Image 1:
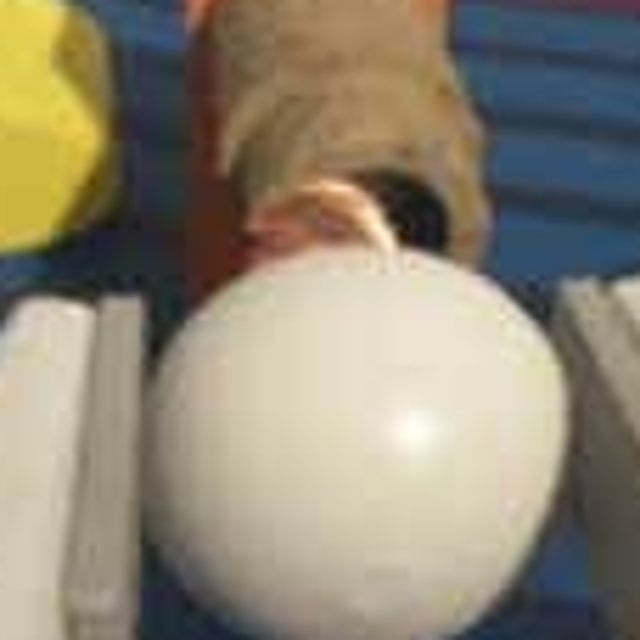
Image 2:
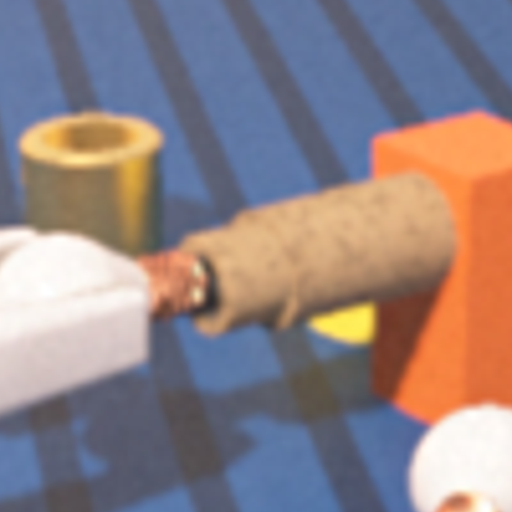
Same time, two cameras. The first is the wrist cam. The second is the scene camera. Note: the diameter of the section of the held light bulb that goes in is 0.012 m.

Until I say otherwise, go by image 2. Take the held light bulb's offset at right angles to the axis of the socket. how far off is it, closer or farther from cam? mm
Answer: farther, 4 mm
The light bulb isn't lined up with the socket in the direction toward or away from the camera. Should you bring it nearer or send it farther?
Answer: Nearer
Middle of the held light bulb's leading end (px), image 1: [318, 245]
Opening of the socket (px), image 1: [370, 238]
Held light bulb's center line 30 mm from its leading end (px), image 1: [361, 481]
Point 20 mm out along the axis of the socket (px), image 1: [406, 389]
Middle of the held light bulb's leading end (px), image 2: [188, 281]
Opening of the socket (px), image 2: [202, 286]
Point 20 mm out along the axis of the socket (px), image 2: [108, 310]
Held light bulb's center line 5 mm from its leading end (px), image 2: [164, 286]
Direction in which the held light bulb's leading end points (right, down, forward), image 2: [0.88, -0.20, 0.44]
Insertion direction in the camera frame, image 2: [0.88, -0.23, 0.42]
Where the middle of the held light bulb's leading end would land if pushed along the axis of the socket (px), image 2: [189, 281]
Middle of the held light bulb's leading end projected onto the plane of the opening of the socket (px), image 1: [318, 243]
